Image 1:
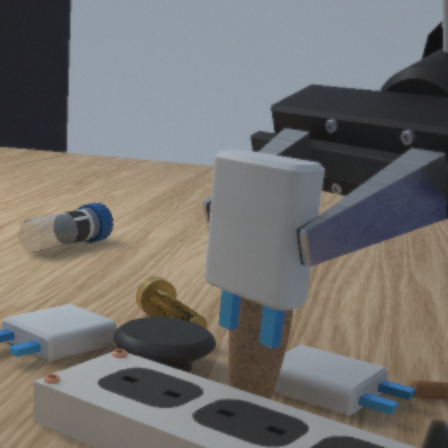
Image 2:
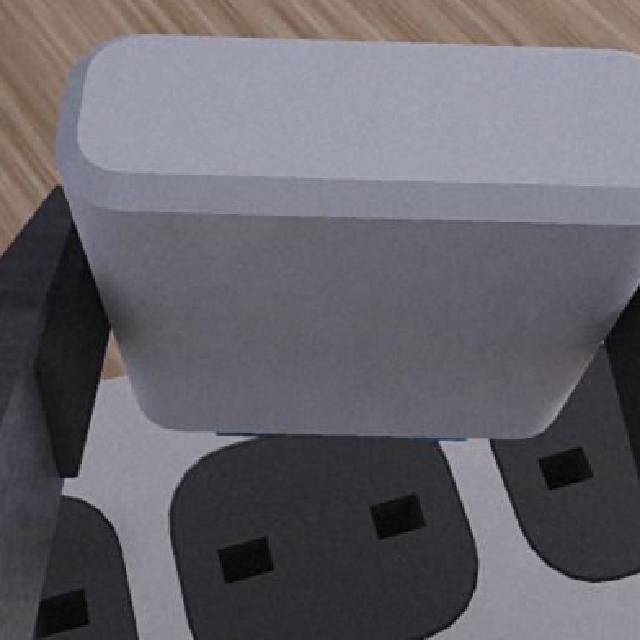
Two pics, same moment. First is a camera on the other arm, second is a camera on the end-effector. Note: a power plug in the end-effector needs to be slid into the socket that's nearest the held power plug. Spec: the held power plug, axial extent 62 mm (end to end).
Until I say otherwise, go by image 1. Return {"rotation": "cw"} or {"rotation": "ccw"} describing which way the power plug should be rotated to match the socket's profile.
{"rotation": "ccw"}

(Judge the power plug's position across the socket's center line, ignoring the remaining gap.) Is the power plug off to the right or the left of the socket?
It's off to the left.

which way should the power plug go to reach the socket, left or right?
right

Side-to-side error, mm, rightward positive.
-5 mm

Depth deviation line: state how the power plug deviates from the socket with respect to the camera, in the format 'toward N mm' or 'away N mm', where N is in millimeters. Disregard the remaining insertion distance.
toward 3 mm

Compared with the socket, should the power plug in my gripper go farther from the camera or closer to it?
It should go farther from the camera.
